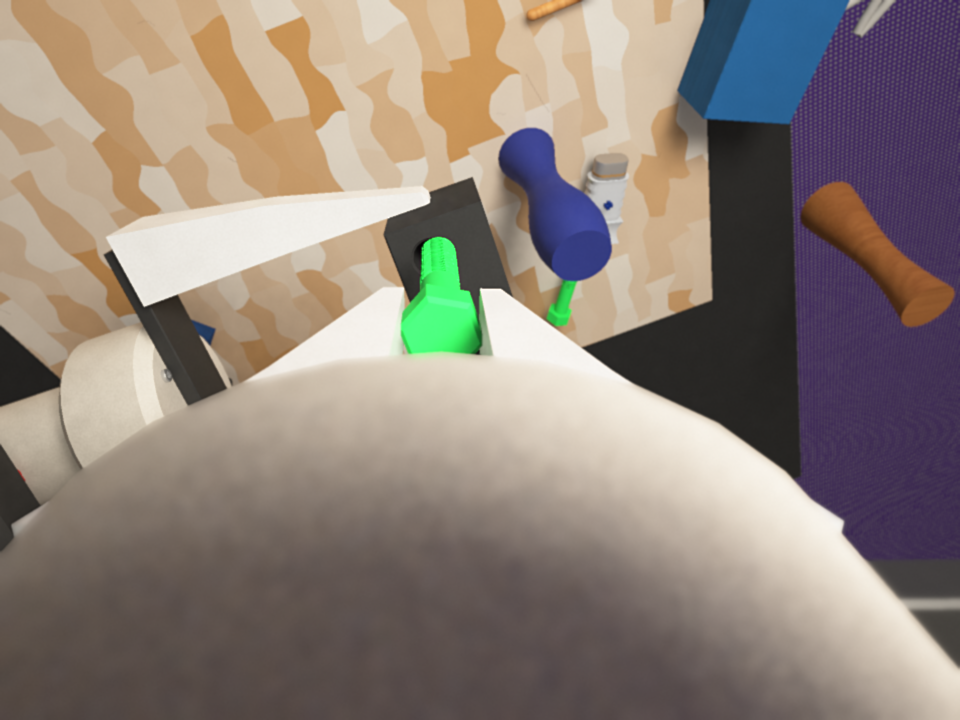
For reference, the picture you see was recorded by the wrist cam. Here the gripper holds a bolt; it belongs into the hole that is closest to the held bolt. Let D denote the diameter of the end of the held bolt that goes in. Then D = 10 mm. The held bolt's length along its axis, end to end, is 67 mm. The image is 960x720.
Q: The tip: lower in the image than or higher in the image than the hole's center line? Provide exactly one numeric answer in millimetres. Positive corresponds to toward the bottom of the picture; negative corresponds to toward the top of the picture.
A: -6.1

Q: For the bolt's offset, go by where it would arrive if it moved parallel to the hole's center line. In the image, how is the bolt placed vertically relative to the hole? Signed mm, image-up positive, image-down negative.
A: +6.1 mm

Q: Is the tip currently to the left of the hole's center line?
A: No

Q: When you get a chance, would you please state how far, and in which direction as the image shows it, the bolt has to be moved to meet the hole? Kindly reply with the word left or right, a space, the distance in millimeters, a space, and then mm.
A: left 2.1 mm

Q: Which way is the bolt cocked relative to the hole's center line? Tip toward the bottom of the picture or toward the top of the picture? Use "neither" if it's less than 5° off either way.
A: neither

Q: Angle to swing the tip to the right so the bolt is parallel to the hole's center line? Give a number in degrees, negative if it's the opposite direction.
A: 0
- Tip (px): (438, 253)
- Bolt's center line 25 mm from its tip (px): (439, 278)
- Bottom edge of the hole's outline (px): (431, 275)
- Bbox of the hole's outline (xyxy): [413, 240, 449, 275]
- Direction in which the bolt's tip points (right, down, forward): [-0.06, -0.39, 0.92]
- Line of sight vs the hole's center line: 15°

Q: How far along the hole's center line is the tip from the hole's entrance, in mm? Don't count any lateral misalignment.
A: Hard to tell from nearly end-on: about 15 to 39 mm. A side view would settle it.
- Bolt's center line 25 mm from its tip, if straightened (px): (439, 278)
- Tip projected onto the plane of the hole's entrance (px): (437, 238)
